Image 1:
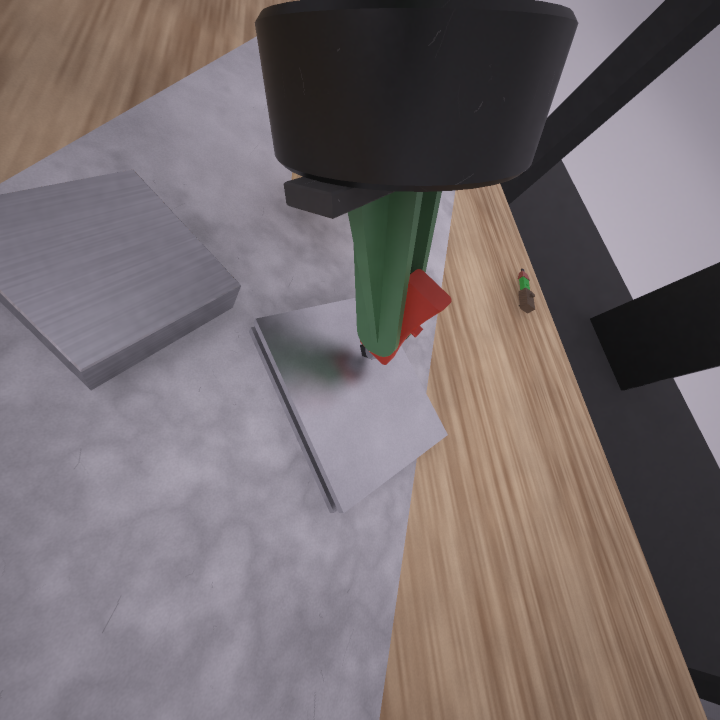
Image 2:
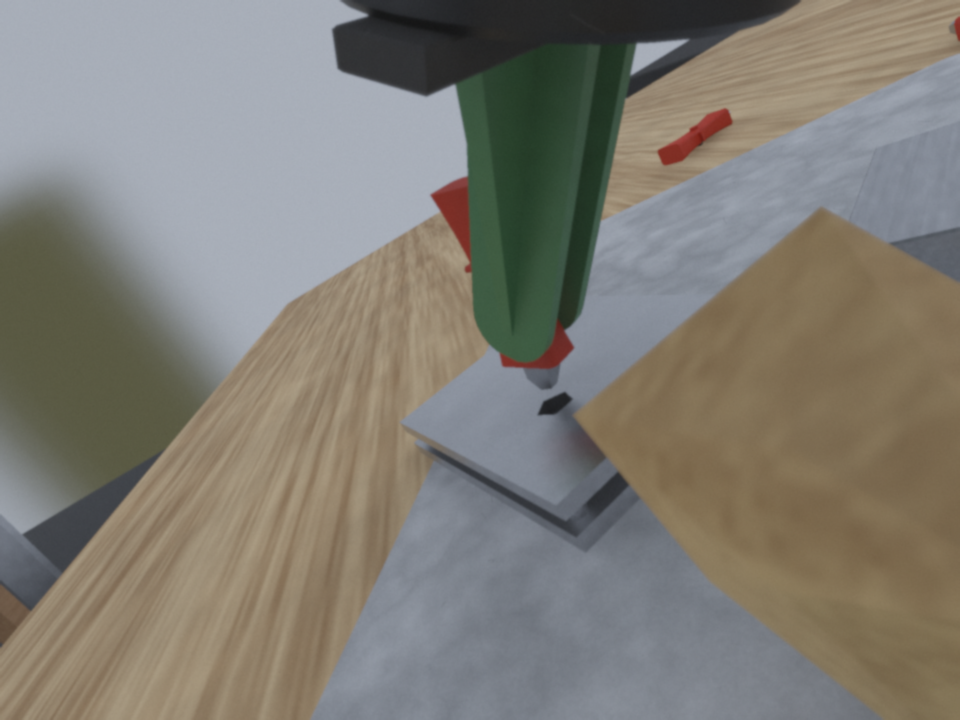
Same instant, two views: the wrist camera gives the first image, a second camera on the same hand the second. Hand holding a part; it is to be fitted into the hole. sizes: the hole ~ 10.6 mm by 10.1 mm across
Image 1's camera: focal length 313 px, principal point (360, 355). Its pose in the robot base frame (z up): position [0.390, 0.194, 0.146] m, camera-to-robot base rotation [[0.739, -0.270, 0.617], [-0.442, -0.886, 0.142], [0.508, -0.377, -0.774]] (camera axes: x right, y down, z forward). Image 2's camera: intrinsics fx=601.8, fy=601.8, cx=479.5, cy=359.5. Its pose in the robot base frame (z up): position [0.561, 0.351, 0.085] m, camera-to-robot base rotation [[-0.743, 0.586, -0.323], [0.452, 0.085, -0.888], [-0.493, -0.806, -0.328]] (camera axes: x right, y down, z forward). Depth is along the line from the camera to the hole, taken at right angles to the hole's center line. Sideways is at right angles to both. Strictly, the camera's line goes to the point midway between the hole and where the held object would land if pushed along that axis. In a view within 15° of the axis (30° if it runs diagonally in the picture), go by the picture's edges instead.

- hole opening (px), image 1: (367, 350)
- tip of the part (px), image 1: (370, 355)
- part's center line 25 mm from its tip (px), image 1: (391, 331)
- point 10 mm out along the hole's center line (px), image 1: (377, 343)
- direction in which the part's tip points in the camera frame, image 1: [-0.38, 0.45, 0.80]
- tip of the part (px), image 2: (548, 385)
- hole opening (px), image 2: (554, 404)
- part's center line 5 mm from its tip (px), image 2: (542, 369)
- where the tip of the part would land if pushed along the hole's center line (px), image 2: (554, 395)
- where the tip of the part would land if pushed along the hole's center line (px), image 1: (366, 358)
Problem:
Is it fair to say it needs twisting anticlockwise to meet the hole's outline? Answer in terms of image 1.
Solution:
No
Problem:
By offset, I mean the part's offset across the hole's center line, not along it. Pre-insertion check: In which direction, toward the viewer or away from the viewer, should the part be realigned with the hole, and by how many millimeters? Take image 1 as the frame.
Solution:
Away from the viewer, 4 mm
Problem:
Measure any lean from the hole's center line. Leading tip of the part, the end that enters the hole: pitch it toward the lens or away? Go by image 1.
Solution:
Toward the lens
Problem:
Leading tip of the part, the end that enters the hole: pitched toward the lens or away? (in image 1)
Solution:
Away
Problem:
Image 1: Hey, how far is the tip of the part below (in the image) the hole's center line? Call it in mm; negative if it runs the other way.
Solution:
3
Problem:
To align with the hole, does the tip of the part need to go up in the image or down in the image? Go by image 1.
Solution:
up
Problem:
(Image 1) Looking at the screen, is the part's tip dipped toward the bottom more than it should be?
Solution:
Yes
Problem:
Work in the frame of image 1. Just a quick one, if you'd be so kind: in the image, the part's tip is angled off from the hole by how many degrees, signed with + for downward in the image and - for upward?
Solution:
+8°
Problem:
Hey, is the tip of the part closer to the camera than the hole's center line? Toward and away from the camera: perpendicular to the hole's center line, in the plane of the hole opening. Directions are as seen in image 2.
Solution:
no
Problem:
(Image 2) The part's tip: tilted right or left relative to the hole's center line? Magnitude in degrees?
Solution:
8° left
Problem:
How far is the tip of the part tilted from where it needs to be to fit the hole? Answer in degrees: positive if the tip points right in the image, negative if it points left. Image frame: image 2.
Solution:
-8°
